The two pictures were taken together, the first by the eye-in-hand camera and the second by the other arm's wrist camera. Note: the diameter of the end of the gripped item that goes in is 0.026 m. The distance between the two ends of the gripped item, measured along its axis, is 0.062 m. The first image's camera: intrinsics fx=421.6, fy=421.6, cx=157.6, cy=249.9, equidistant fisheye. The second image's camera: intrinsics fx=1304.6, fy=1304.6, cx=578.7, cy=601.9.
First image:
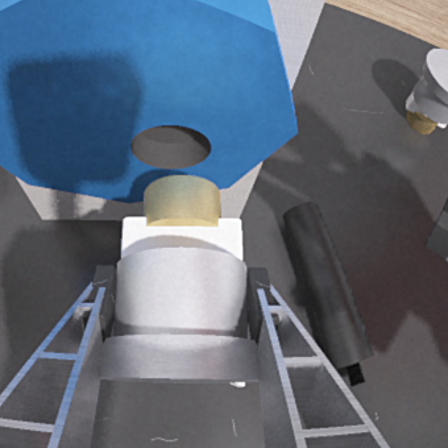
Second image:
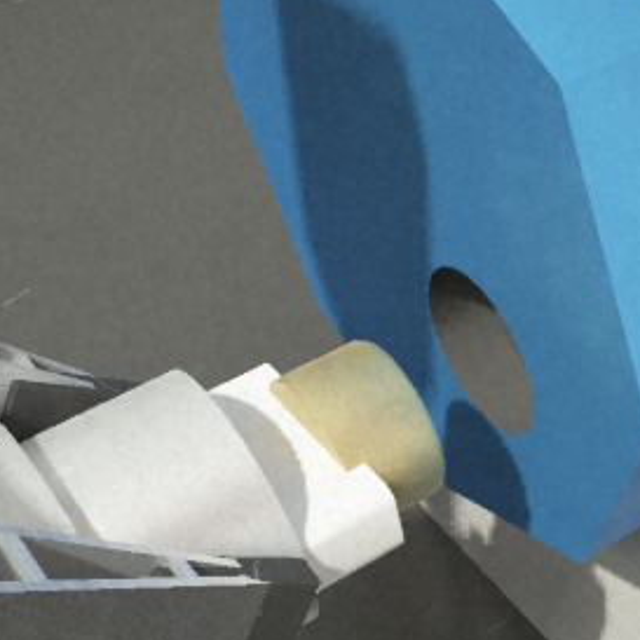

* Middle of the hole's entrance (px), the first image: (170, 148)
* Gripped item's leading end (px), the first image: (182, 192)
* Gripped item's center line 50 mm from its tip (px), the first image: (180, 341)
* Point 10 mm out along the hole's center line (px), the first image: (170, 172)
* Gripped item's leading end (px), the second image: (399, 415)
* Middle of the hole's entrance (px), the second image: (479, 352)
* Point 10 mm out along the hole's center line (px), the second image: (427, 379)
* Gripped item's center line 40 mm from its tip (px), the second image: (162, 540)
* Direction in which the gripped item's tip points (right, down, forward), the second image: [0.79, -0.49, 0.35]
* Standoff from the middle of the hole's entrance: 17.9 mm
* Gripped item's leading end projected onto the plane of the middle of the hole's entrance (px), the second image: (494, 365)
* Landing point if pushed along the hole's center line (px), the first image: (182, 148)

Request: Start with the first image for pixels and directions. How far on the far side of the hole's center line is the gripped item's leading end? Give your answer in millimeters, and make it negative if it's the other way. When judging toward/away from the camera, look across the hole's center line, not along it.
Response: -0.1

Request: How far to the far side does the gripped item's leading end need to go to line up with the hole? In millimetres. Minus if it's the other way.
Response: 0.1

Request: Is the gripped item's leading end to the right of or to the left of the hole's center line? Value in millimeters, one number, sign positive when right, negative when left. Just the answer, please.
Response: 4.2

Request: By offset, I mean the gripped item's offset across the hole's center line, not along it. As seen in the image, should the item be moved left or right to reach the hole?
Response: Left

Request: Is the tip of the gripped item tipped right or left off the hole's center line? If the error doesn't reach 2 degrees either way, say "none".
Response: none

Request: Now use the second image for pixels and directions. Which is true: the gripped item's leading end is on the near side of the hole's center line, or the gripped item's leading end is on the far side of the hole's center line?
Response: Near side

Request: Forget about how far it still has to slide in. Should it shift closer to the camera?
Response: No
